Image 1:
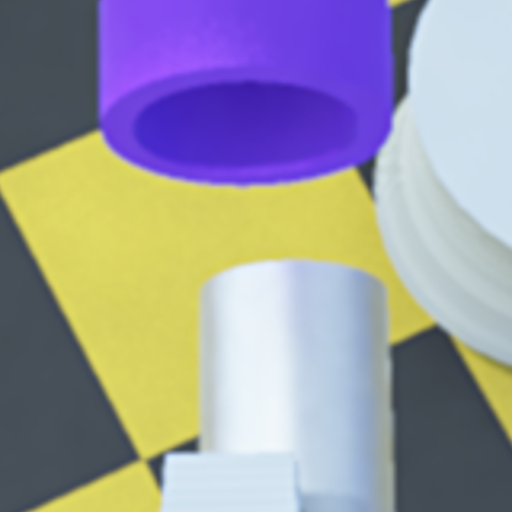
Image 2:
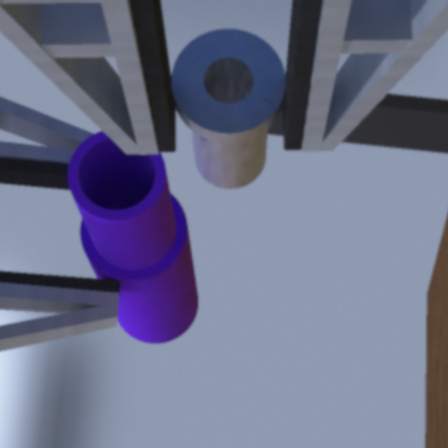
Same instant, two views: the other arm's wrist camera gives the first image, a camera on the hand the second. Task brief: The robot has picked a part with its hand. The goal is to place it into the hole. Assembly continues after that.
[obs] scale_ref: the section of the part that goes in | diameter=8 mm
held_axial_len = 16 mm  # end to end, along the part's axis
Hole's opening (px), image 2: (116, 173)
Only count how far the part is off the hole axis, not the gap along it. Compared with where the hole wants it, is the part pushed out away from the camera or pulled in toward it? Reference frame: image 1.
Pushed out
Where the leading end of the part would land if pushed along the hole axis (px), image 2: (230, 163)
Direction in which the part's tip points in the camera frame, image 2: [-0.02, 0.20, 0.98]
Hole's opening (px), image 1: (246, 129)
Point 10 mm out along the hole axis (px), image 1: (249, 381)
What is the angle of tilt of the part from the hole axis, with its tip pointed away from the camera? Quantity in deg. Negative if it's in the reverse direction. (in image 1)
0
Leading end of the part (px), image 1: (293, 294)
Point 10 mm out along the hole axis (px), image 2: (104, 133)
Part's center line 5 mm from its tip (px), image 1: (295, 406)
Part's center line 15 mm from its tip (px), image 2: (228, 86)
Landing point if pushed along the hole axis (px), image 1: (292, 250)
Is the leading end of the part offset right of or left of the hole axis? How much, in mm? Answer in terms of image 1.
Right, 2 mm
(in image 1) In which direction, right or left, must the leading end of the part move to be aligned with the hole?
Left
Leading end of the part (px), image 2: (230, 155)
